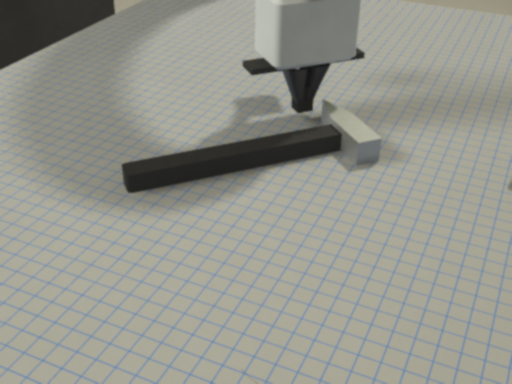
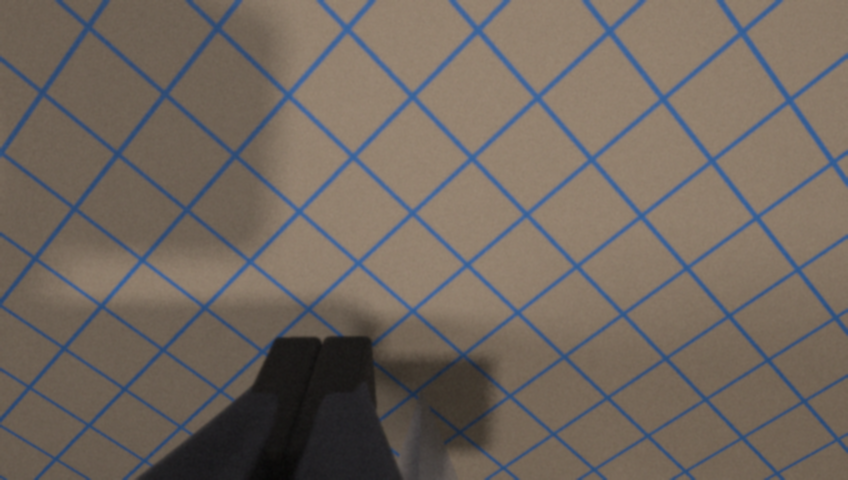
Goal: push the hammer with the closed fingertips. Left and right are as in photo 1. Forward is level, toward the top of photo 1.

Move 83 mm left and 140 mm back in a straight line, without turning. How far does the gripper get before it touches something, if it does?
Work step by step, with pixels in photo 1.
Path of the gripper's tip: (301, 108) to (205, 188)
Height above the table: 10 mm to 10 mm
After 70 mm, a finger hits the hammer at (266, 136).
Answer: About 70 mm
